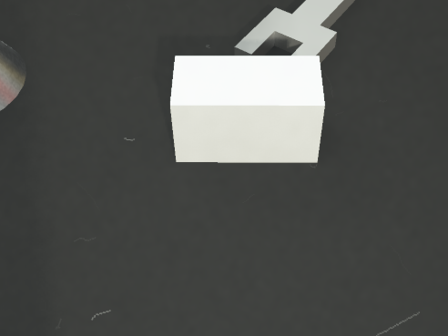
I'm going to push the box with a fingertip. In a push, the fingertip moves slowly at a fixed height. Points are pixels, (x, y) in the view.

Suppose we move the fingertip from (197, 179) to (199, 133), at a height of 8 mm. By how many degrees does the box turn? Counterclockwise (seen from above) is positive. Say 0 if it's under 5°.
-35

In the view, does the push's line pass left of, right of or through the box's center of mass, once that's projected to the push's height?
Left of it

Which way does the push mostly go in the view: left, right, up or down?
up
